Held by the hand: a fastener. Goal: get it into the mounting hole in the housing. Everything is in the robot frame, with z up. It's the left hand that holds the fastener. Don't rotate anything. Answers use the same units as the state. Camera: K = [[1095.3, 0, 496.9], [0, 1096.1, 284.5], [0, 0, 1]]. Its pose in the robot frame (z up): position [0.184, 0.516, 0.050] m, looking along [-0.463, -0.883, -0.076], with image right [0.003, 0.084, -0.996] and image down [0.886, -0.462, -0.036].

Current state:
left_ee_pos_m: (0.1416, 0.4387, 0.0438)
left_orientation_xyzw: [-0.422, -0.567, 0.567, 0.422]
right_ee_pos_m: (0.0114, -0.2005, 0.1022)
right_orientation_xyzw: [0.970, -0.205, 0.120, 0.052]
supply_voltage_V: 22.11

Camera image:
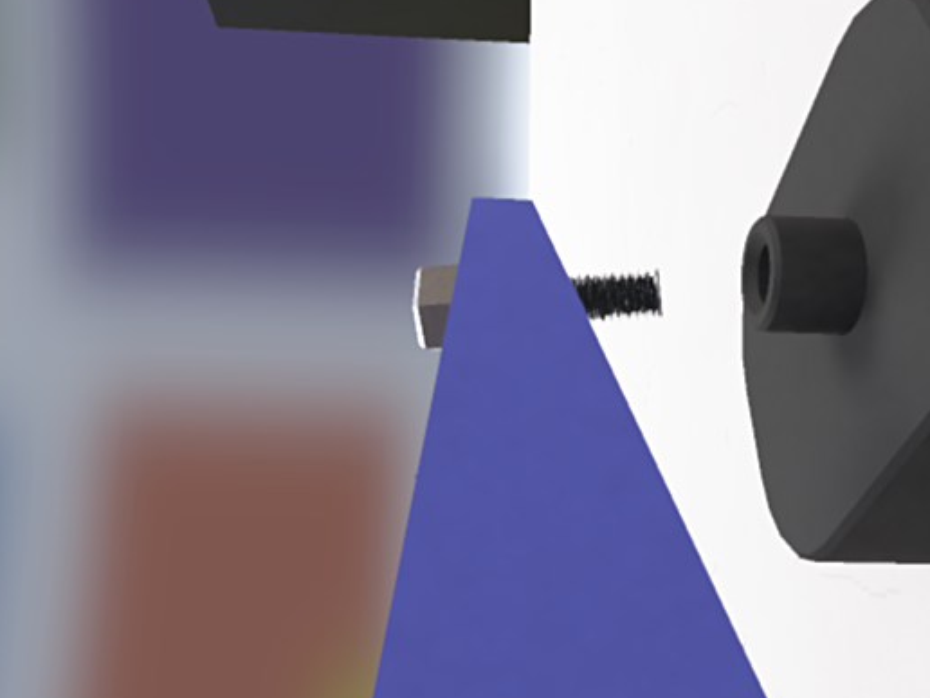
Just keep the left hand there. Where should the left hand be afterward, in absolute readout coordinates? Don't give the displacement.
(0.1416, 0.4387, 0.0438)
